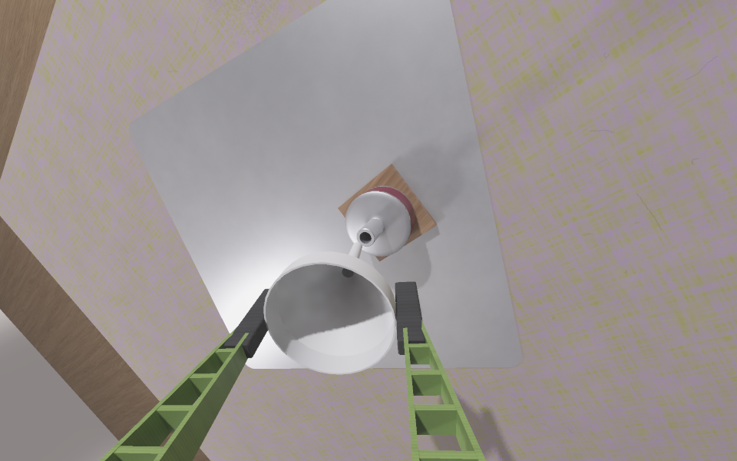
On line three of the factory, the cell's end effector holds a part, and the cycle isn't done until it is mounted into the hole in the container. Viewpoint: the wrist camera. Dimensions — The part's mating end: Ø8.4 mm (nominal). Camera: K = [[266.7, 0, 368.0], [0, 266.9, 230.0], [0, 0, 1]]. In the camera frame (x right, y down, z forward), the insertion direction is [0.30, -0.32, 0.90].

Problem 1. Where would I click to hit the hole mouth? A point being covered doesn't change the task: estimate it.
(365, 237)
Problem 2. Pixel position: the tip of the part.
(357, 246)
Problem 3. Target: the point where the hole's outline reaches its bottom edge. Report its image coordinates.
(365, 243)
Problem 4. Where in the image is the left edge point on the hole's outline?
(359, 237)
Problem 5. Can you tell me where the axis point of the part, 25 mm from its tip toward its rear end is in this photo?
(351, 262)
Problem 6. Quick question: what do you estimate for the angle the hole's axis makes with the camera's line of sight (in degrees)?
28°
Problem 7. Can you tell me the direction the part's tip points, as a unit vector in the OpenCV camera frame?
[0.11, -0.34, 0.93]
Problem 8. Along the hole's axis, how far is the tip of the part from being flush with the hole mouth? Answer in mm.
17.2 mm
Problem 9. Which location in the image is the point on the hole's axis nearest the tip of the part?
(357, 246)
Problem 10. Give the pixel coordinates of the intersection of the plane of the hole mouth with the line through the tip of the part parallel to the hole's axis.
(365, 237)
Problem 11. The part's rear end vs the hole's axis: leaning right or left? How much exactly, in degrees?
right, 11°
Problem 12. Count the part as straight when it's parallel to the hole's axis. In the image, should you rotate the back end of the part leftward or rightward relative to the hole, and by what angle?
Leftward, 11°
